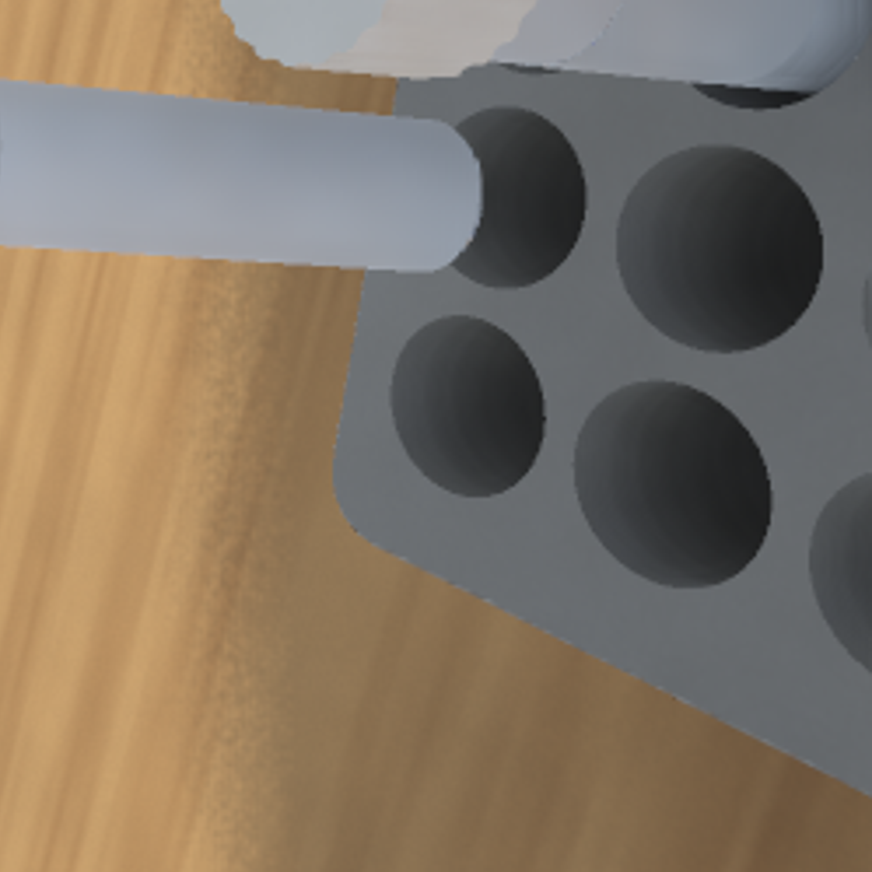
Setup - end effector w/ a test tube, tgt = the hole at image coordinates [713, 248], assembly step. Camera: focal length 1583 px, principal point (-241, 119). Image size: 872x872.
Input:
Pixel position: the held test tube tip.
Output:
(434, 196)
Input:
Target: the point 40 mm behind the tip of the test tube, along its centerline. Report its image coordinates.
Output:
(10, 162)
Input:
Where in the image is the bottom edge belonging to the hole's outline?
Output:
(713, 352)
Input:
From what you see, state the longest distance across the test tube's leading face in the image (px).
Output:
137 px
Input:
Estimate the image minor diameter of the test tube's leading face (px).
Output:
95 px
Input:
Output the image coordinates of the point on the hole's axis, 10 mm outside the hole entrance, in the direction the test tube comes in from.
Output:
(635, 246)
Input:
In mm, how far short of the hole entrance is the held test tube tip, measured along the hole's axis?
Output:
12 mm
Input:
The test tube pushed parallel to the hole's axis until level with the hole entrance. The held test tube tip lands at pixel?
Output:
(524, 200)
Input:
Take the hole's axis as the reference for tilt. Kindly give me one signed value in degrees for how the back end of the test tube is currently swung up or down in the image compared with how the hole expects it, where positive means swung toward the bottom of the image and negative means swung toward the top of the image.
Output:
-2.1°
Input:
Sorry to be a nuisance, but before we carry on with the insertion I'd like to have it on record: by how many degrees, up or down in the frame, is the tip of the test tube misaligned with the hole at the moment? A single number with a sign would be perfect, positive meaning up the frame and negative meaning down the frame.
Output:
-2.1°
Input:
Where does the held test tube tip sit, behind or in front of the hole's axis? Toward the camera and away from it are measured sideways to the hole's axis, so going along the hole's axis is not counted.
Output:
behind
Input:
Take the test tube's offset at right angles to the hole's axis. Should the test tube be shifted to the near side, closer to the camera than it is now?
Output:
Yes
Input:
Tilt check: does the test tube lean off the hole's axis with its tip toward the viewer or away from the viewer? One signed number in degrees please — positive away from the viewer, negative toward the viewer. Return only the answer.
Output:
-11.2
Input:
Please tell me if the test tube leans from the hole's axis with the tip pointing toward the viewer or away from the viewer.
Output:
toward
